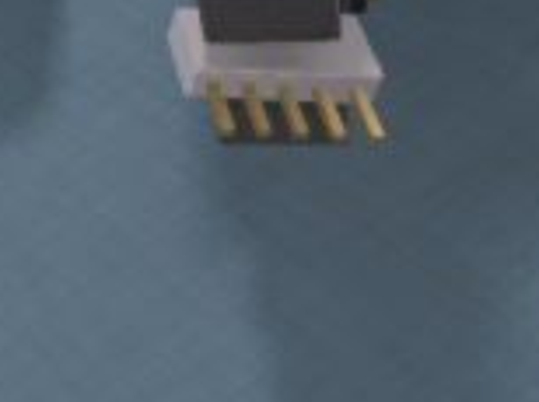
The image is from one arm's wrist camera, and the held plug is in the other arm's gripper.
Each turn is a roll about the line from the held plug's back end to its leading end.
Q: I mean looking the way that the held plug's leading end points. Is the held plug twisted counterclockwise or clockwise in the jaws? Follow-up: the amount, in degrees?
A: counterclockwise, 20 degrees
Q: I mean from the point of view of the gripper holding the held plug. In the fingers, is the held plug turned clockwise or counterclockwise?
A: counterclockwise
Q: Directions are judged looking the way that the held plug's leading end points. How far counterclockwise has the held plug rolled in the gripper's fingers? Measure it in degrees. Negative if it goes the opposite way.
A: 20
